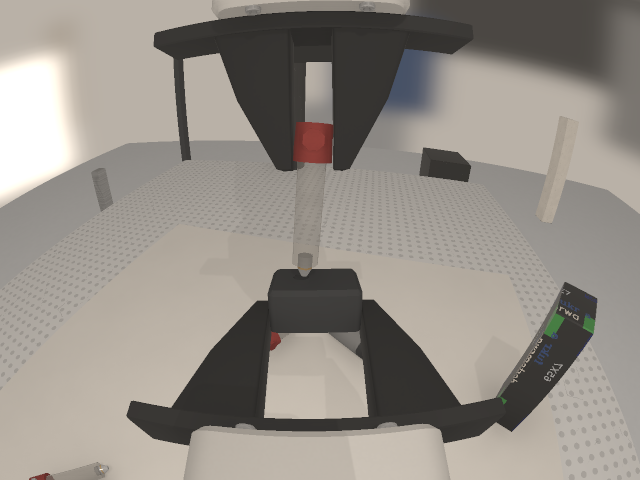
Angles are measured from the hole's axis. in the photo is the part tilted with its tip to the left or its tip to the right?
left
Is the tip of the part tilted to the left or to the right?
The tip is tilted to the left.
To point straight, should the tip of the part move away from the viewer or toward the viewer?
toward
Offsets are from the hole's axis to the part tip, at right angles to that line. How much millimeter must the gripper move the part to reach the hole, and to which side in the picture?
1.1 mm to the left
